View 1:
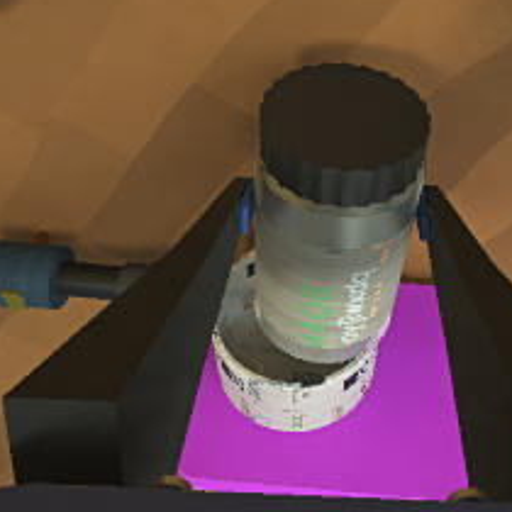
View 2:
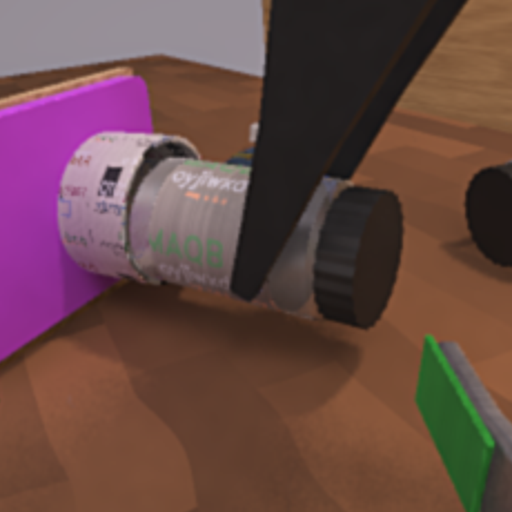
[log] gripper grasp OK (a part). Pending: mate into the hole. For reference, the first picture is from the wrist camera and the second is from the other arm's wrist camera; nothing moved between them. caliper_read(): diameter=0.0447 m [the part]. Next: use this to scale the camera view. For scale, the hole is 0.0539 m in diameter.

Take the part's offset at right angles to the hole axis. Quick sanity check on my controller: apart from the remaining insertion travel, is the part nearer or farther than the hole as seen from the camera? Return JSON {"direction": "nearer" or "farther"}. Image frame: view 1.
{"direction": "nearer"}
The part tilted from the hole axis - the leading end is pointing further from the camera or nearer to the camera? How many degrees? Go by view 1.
1.5 deg nearer
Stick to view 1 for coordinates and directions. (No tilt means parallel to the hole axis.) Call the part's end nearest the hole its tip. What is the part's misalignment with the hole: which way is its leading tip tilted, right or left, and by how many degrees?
Left, 2.8 degrees
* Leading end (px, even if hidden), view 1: (323, 304)
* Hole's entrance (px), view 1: (296, 306)
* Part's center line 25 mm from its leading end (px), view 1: (328, 256)
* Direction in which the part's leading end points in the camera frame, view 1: [-0.09, 0.75, 0.66]
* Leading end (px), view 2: (166, 217)
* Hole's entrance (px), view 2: (170, 211)
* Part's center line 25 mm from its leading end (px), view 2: (223, 229)
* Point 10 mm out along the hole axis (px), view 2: (192, 214)
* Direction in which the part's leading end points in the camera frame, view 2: [-0.83, -0.16, 0.53]
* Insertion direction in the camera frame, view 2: [-0.85, -0.11, 0.51]
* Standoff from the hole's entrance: 4.7 mm
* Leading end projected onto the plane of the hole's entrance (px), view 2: (156, 216)
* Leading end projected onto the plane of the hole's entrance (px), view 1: (322, 312)
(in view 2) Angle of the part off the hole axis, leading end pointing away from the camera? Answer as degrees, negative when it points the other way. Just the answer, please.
1.7
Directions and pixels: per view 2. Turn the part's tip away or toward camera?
toward
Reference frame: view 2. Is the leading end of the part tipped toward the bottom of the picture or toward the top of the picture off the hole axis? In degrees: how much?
2.7 deg up
